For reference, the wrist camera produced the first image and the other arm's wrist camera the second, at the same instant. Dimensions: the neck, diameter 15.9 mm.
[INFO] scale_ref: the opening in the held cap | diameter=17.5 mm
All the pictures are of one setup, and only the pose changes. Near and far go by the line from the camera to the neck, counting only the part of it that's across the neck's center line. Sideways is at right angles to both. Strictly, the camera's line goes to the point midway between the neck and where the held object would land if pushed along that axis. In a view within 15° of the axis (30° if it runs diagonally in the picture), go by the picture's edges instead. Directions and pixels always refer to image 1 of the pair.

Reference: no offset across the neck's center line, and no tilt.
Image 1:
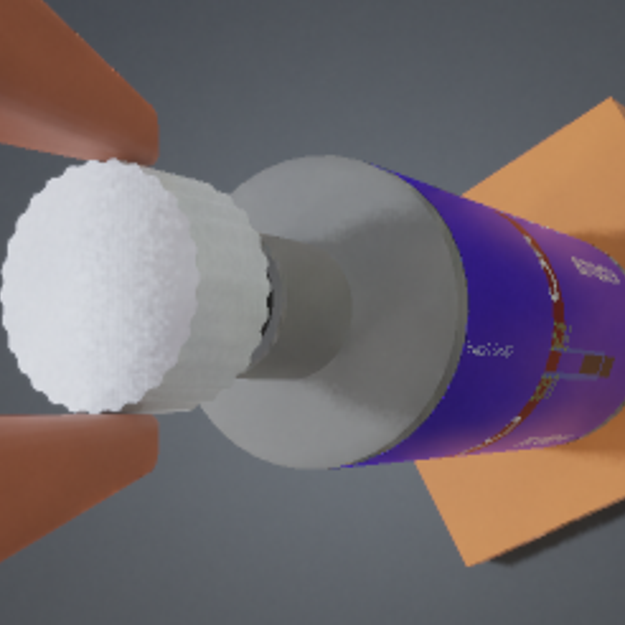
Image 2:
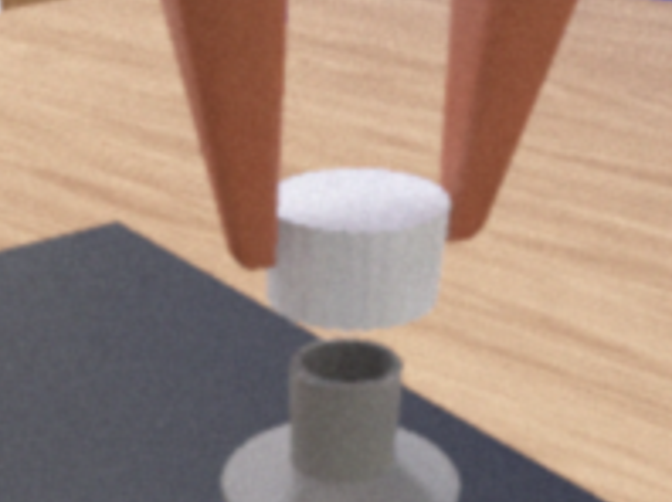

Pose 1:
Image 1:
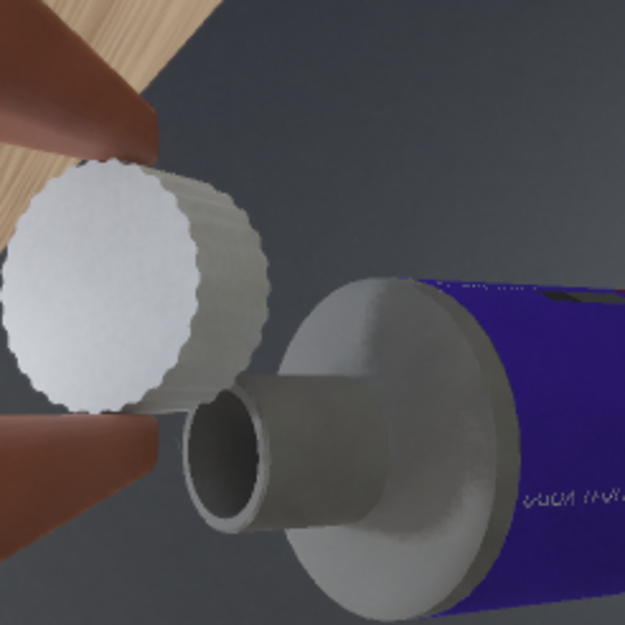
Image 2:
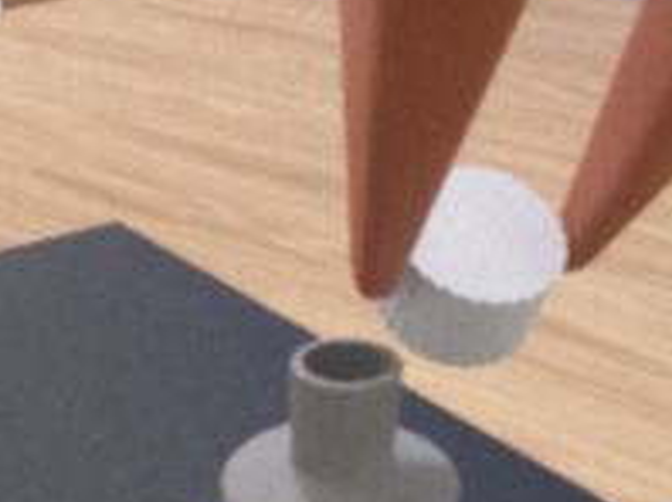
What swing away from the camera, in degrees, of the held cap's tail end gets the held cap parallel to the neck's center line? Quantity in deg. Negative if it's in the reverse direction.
25

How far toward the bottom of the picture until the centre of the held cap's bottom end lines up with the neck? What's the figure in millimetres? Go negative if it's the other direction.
15.7
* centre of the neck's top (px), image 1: [221, 454]
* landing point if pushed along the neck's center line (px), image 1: [218, 298]

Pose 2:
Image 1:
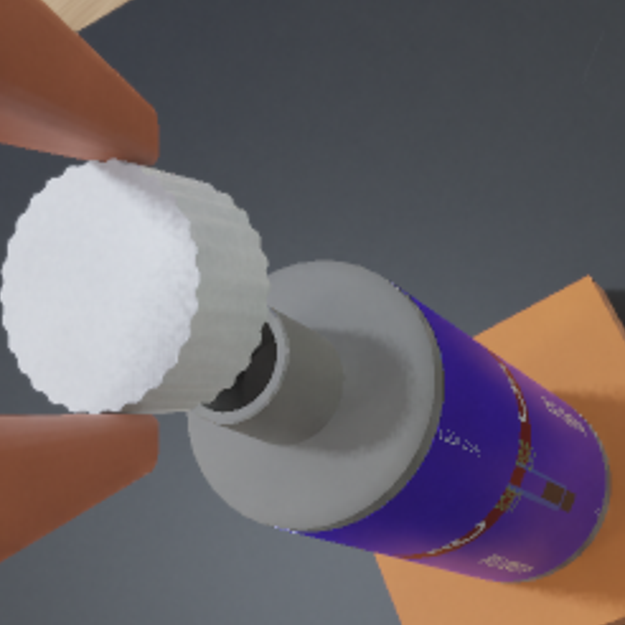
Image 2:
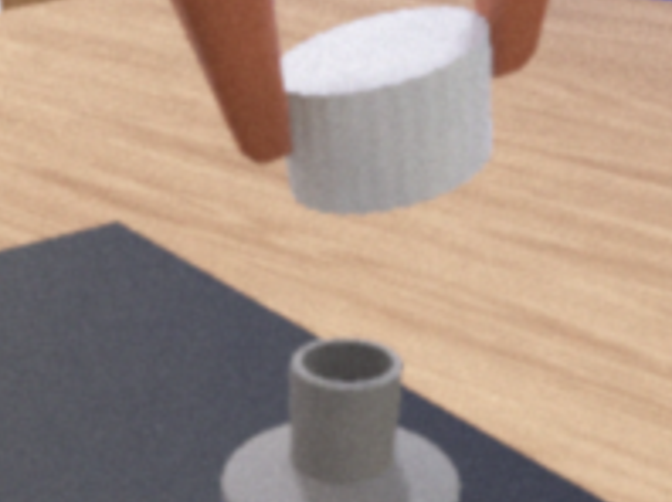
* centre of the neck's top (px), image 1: [229, 359]
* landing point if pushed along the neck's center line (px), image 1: [297, 359]
